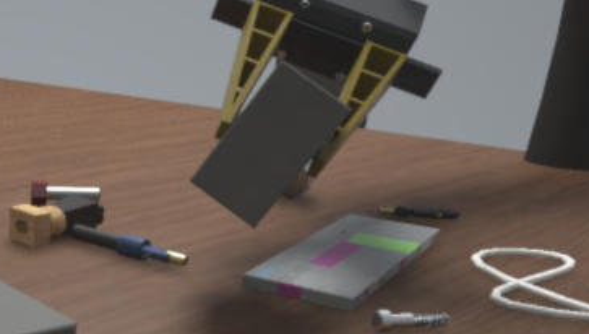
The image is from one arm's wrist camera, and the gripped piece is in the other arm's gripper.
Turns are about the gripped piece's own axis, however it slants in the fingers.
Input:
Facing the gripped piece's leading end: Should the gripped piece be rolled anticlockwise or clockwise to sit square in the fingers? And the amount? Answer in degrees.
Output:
Anticlockwise, 13°
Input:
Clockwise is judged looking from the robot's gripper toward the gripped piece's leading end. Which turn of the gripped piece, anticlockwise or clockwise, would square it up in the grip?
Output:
Clockwise
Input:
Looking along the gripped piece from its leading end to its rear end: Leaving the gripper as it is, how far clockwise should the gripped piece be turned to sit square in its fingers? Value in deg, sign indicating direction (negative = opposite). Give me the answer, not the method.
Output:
-13
